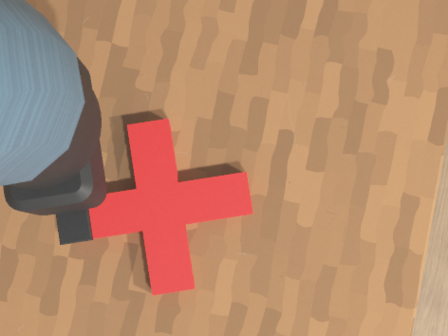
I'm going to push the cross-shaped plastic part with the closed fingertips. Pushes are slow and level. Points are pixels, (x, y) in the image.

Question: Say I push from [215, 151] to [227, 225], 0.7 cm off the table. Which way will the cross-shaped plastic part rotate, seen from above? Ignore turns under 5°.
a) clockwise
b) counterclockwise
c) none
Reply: a
